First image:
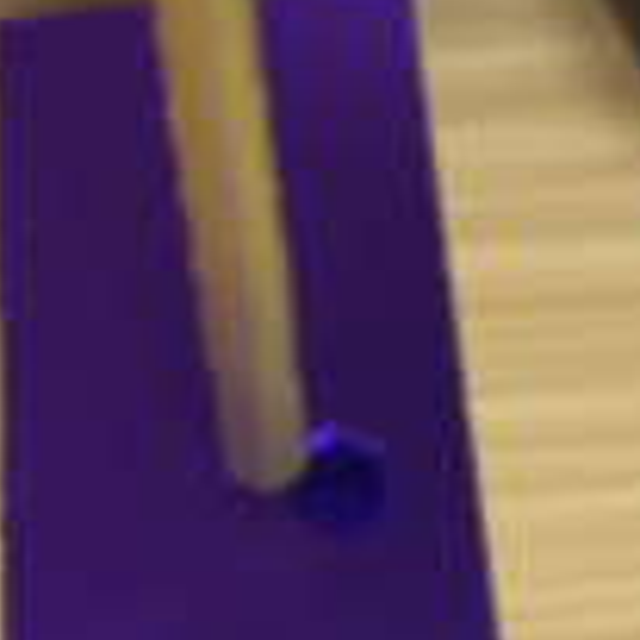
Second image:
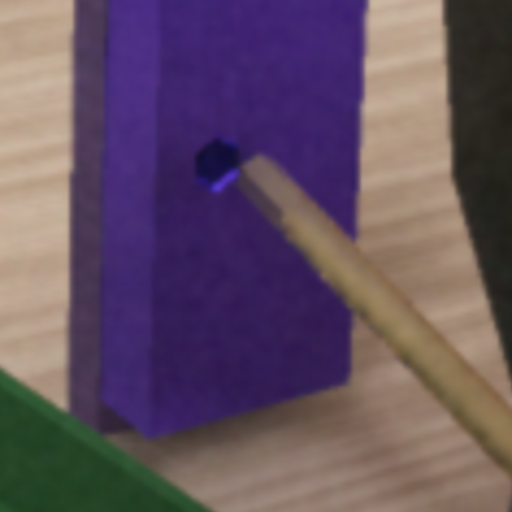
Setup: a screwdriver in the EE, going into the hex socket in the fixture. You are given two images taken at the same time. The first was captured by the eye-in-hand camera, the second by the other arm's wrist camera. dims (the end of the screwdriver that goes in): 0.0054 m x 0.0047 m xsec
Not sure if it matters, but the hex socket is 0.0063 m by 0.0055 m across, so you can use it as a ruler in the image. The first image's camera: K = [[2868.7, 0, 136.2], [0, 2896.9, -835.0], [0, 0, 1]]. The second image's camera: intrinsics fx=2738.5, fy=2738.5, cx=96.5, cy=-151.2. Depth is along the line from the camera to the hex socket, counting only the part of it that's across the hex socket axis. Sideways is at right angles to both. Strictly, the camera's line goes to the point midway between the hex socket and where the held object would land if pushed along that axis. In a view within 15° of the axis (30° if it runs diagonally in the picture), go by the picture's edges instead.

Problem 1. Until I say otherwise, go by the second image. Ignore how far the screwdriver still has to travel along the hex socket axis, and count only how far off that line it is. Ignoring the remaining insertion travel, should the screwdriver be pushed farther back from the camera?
No.
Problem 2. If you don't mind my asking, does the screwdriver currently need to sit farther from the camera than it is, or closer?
closer
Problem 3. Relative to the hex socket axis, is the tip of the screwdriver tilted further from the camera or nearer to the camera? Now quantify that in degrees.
9.7 deg nearer
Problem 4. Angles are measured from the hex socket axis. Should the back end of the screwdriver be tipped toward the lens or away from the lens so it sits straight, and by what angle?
Toward the lens, 9.7°
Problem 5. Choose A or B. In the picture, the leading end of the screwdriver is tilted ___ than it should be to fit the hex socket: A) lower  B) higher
B
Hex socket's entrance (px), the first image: (338, 482)
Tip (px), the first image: (267, 457)
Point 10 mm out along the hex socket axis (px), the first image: (330, 409)
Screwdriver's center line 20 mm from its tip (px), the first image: (234, 225)
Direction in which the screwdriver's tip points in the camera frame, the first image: [0.12, 0.88, 0.46]
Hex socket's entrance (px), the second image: (216, 163)
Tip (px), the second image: (253, 171)
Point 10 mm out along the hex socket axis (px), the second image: (263, 193)
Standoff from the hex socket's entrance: 1.6 mm
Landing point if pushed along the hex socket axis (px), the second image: (246, 166)
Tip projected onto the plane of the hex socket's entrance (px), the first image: (268, 468)
